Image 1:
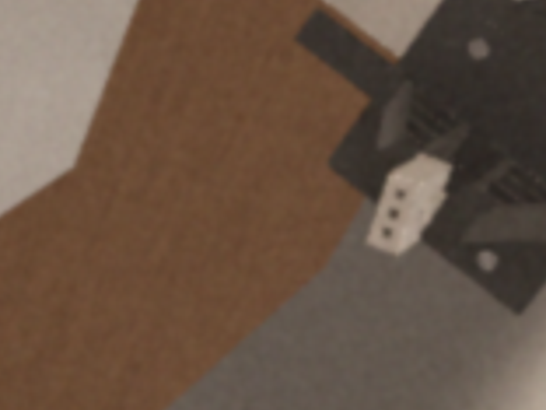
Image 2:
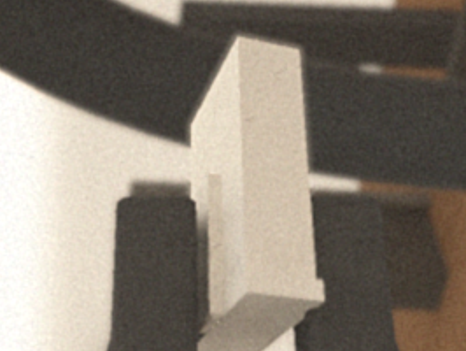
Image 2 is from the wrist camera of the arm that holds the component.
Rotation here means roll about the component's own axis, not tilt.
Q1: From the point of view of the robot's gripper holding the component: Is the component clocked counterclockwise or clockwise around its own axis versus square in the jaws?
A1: Clockwise
